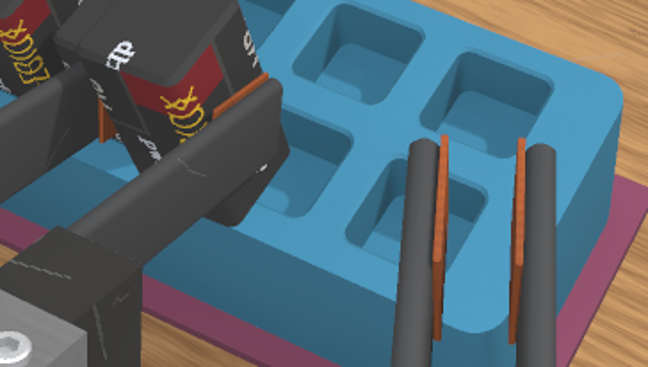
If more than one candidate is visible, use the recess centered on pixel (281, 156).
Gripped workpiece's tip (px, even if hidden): (221, 173)
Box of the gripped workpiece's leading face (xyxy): [153, 123, 288, 227]
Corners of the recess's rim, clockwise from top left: (264, 98), (355, 136), (300, 218), (206, 177)
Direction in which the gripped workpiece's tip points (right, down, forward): [0.08, 0.57, 0.82]
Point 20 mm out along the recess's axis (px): (264, 92)
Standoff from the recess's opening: 12 mm
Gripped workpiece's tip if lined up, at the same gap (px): (271, 117)
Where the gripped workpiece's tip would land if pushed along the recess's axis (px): (234, 211)
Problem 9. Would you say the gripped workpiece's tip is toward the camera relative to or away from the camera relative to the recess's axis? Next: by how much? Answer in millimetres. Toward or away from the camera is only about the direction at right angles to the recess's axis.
Toward, 9 mm
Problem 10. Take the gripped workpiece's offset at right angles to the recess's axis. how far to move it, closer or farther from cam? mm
farther, 9 mm
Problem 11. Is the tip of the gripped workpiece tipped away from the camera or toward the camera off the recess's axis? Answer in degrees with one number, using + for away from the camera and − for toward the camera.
-4.0
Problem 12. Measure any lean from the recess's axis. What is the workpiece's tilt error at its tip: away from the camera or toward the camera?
The tip is off by 4.0° toward the camera.
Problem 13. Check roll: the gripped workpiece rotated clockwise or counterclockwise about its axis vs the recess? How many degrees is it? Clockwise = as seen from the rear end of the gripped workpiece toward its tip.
0.0°
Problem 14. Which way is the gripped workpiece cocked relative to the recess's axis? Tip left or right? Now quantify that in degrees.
Right, 3.2°
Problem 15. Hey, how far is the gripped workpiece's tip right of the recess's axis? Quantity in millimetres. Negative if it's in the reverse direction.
-11
